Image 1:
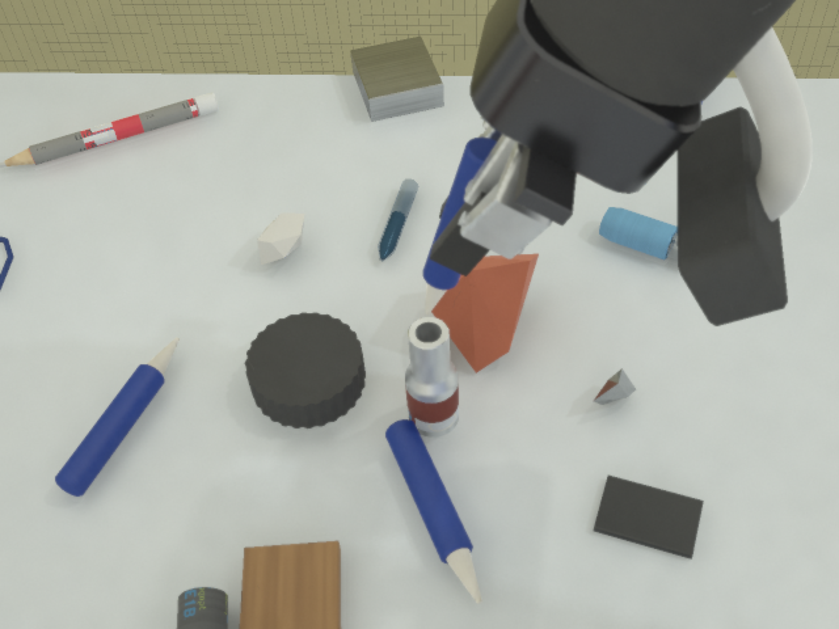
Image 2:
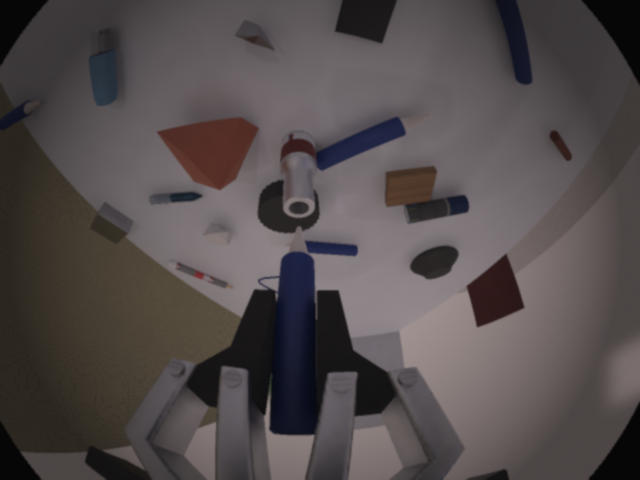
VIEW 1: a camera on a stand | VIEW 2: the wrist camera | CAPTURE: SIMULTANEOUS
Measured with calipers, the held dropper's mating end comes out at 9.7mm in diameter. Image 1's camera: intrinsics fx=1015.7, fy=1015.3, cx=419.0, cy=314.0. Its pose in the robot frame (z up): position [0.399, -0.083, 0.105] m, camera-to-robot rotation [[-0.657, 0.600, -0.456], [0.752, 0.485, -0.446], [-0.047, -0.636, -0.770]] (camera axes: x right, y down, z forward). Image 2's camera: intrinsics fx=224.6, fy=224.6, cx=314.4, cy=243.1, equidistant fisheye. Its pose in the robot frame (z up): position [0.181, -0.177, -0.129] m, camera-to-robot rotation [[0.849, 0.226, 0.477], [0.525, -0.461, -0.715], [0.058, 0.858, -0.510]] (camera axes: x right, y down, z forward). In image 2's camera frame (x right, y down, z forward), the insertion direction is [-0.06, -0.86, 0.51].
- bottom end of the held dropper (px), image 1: (427, 312)
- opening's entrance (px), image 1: (428, 332)
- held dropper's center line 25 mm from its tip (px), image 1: (442, 269)
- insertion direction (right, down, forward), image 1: [0.05, 0.64, 0.77]
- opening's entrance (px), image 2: (298, 208)
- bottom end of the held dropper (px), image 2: (299, 228)
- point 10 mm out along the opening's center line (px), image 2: (299, 224)
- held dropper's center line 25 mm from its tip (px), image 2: (297, 269)
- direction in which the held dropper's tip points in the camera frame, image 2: [-0.02, -0.69, 0.72]
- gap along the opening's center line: 11.9 mm
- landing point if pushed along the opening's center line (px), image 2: (298, 208)
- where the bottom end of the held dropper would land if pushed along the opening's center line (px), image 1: (428, 332)
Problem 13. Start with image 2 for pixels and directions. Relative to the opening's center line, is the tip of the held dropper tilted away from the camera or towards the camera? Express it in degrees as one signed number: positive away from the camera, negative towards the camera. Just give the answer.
15
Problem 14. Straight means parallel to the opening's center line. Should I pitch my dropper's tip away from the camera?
No.
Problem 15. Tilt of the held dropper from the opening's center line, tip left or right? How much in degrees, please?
3 deg right
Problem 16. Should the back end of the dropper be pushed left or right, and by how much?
Right, 3°
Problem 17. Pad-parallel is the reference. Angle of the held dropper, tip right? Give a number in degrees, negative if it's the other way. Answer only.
-1
